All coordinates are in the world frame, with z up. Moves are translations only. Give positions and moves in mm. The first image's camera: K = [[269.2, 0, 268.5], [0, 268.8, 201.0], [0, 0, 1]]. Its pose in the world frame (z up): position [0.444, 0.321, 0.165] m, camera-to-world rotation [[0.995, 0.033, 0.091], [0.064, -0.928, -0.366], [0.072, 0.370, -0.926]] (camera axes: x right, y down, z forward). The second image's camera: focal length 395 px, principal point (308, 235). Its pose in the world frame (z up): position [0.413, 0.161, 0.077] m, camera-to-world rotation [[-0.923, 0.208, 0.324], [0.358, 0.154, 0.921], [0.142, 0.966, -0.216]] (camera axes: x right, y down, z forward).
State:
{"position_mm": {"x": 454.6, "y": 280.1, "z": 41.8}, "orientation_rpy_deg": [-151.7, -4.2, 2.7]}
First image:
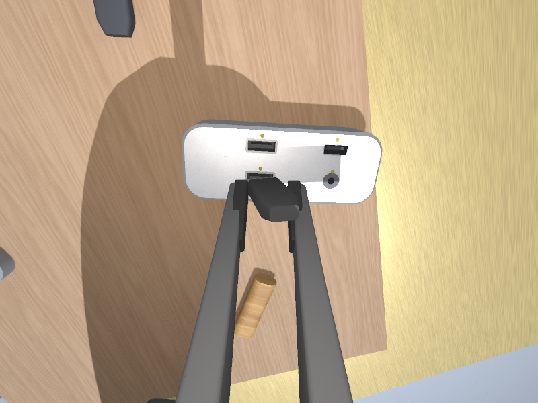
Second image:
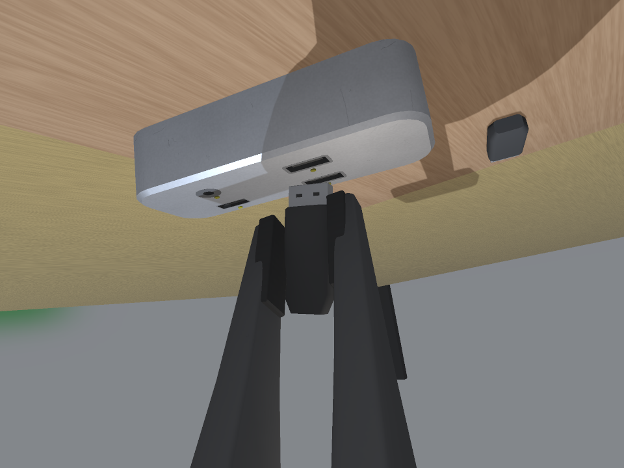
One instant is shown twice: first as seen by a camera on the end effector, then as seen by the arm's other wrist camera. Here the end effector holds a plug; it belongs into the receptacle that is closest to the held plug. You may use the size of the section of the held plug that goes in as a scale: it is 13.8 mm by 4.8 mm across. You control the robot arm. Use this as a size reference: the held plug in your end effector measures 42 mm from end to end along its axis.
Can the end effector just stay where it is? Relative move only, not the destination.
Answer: {"x": 0.0, "y": 0.0, "z": 0.0}
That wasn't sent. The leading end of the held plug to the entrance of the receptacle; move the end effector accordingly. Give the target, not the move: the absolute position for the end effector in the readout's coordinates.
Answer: {"x": 454.6, "y": 280.1, "z": 34.3}
